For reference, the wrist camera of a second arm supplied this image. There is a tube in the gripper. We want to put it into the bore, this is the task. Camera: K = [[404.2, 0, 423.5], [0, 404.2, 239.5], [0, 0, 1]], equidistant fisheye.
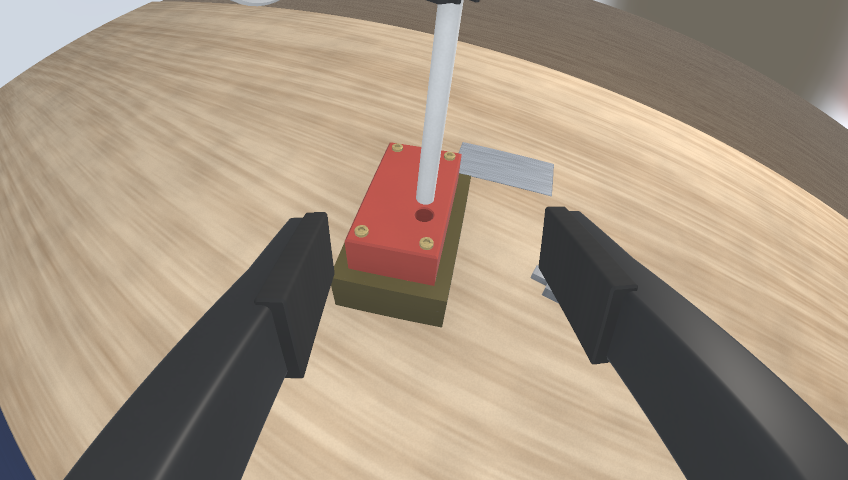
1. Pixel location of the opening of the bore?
(423, 214)

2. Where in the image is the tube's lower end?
(425, 198)

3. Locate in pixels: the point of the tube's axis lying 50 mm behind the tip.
(439, 84)

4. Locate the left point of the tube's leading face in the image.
(416, 197)

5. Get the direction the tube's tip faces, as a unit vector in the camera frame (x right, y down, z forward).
[-0.09, 0.65, 0.75]

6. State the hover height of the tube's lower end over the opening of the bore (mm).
10.5 mm

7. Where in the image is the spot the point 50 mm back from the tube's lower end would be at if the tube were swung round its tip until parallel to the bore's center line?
(433, 83)

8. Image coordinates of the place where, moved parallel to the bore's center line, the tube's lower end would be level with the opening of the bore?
(423, 216)

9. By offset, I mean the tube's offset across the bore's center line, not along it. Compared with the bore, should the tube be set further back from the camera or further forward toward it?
Further back

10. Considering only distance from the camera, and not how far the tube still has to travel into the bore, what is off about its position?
It is too close to the camera

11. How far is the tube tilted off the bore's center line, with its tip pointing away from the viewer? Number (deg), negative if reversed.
0

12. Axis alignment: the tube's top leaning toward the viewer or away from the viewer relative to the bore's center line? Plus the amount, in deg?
0°

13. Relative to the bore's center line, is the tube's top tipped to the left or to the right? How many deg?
Right, 2°

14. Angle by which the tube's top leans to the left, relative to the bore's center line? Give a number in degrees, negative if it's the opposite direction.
-2
